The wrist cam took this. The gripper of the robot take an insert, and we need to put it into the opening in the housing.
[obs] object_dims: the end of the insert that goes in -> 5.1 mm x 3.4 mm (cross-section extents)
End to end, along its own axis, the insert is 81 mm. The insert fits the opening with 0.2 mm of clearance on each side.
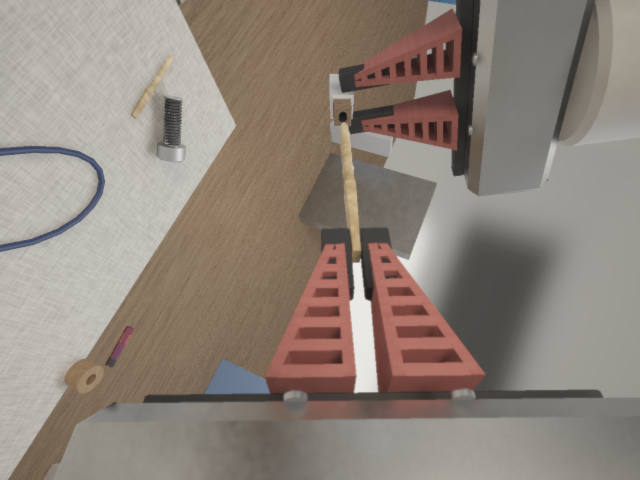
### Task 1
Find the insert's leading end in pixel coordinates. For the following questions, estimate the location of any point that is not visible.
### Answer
(343, 127)
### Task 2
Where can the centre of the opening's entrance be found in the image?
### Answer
(342, 117)
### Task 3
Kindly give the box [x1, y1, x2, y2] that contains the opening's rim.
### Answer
[338, 112, 346, 122]
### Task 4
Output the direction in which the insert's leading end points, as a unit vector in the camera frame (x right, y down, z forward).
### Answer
[-0.01, -0.74, 0.67]
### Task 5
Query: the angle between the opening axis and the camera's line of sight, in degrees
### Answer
29 degrees
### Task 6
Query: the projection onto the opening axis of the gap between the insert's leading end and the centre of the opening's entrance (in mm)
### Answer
9.4 mm
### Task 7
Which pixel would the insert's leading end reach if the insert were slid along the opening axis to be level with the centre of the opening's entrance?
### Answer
(342, 117)
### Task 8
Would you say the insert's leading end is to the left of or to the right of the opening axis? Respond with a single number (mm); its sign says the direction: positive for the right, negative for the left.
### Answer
0.0
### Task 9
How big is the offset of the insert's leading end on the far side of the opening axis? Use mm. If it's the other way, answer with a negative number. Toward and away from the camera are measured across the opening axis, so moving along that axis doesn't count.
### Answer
0.0
